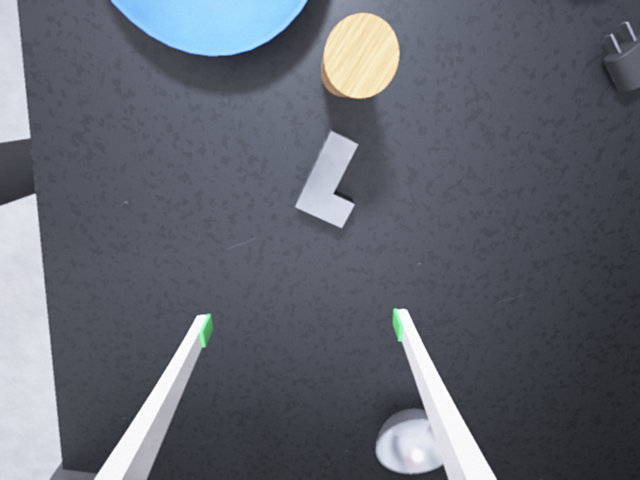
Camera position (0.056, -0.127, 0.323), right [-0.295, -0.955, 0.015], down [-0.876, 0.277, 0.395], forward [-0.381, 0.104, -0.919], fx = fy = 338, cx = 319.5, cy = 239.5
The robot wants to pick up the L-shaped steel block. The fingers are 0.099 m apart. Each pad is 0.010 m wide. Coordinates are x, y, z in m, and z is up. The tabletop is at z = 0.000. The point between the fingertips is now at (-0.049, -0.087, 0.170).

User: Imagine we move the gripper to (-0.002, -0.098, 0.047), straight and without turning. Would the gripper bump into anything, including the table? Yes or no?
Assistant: No
